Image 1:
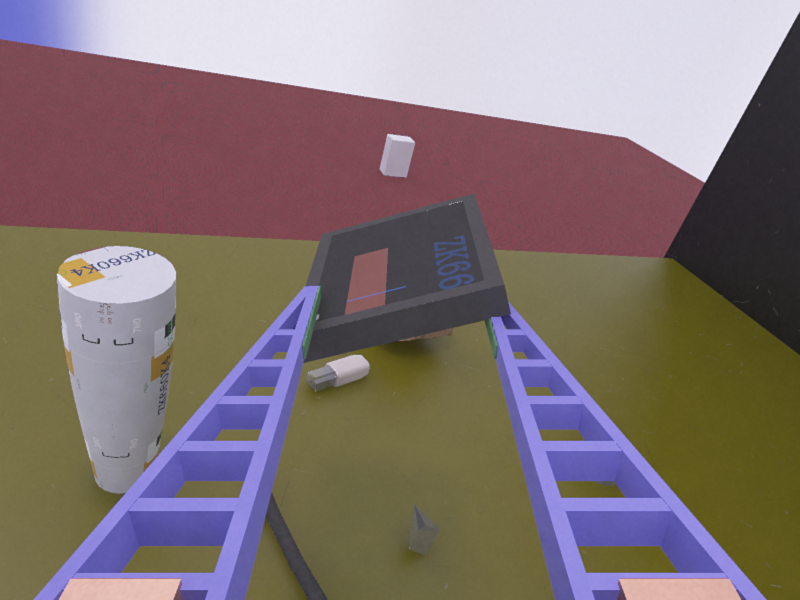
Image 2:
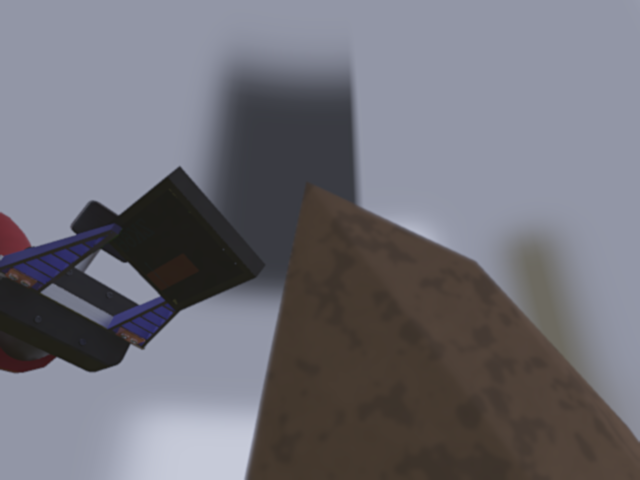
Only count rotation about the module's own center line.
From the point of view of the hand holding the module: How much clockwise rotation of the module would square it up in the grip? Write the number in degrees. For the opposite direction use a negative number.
16
